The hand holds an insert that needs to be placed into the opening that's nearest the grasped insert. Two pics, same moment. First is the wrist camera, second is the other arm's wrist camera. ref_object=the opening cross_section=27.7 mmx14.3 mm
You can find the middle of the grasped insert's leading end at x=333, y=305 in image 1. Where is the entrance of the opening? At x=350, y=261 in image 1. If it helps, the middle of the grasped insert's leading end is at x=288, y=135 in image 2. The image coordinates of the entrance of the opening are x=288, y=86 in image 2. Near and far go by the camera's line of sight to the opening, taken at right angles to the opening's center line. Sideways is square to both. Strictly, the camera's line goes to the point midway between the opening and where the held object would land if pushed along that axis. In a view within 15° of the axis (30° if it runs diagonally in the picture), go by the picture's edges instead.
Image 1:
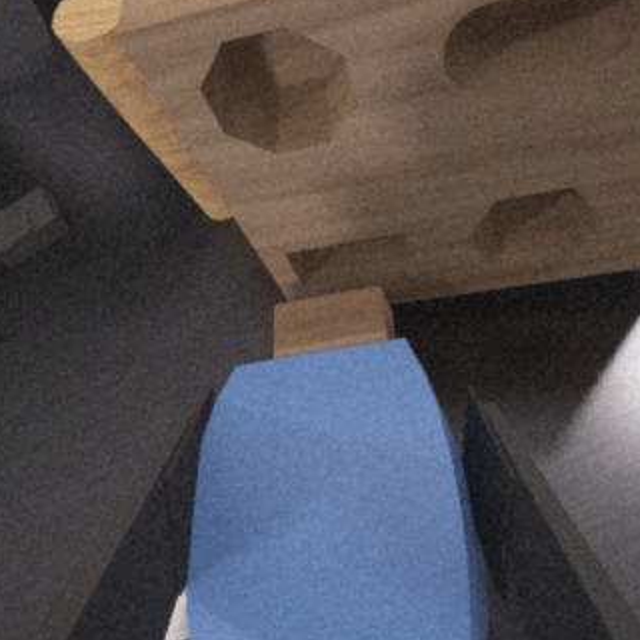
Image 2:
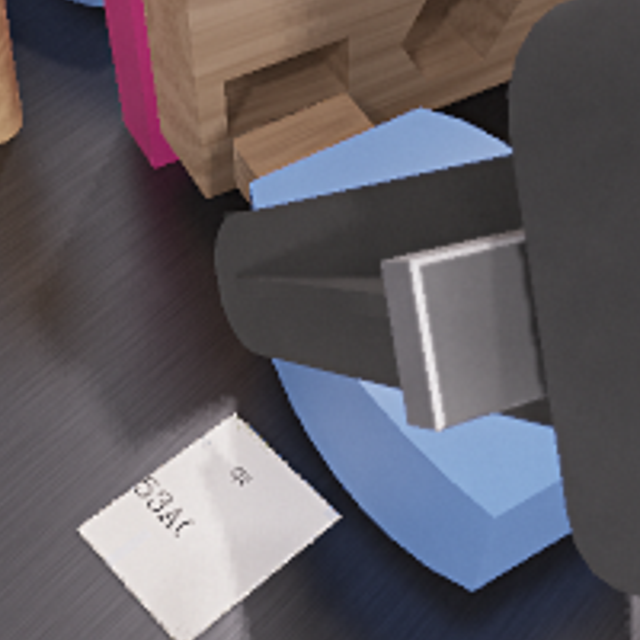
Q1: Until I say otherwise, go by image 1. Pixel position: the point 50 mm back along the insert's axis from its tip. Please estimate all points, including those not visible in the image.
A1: x=346, y=527

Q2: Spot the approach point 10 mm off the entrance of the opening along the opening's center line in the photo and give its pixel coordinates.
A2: x=351, y=297

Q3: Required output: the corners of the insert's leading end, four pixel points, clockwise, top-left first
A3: x=276, y=304, x=378, y=285, x=388, y=306, x=293, y=324

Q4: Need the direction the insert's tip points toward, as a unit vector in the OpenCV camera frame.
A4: [-0.06, -0.91, 0.41]

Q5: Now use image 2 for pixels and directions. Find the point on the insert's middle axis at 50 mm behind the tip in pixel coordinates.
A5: x=431, y=319

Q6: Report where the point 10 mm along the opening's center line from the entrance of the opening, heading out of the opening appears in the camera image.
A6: x=313, y=116

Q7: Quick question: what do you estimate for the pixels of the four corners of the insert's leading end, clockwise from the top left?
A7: x=232, y=139, x=341, y=93, x=340, y=132, x=236, y=178

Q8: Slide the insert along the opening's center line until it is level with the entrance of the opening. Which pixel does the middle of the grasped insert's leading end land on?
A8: x=266, y=107

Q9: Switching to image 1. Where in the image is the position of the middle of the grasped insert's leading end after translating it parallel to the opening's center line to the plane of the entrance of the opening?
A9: x=332, y=271

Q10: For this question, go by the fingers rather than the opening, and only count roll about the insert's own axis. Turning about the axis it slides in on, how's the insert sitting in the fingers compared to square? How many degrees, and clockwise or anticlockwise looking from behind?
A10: 16 degrees anticlockwise

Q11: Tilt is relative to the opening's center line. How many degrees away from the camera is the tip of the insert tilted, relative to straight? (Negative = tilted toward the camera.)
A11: -3°

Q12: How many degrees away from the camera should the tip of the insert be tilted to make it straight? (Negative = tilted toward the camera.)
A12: 3°

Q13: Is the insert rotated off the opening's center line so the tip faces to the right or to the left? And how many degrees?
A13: Left, 2 degrees

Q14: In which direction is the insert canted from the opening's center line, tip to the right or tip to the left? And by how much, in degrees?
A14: Left, 2 degrees

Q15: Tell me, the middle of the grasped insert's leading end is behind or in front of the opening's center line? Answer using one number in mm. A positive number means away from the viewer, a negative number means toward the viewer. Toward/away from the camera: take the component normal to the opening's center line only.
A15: 4

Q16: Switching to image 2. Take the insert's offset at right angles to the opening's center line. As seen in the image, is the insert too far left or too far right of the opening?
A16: Too far left

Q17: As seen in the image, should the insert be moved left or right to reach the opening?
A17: Right
